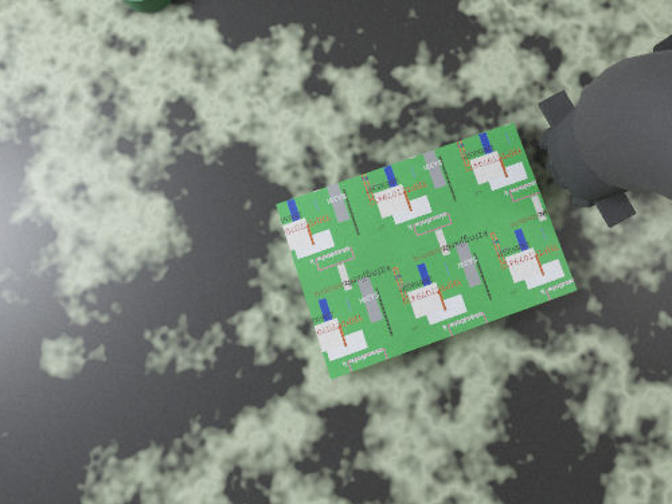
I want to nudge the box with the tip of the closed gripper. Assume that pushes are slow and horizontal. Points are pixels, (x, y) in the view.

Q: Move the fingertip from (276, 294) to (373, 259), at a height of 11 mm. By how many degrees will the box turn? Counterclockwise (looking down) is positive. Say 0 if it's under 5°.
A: 0
